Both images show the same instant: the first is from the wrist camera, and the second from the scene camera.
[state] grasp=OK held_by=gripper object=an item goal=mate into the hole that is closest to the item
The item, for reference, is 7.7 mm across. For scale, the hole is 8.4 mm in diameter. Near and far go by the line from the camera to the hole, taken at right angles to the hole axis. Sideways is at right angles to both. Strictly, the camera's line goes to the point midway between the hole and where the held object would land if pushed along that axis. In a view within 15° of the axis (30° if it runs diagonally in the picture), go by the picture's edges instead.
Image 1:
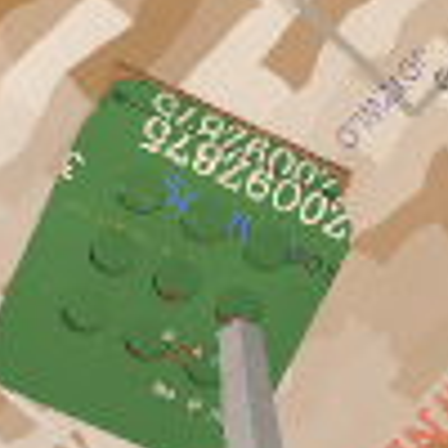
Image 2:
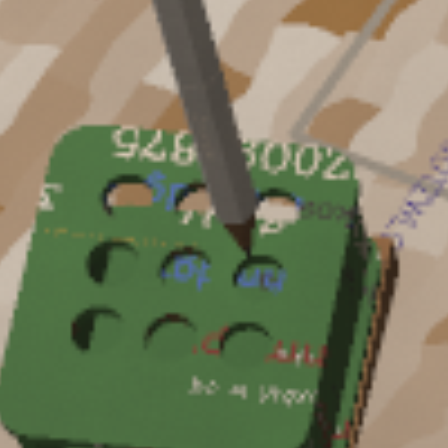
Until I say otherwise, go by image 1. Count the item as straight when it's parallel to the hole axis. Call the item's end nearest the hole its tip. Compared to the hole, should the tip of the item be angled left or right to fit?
Right.
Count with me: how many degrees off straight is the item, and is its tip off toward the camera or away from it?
3.4 degrees, away from the camera.
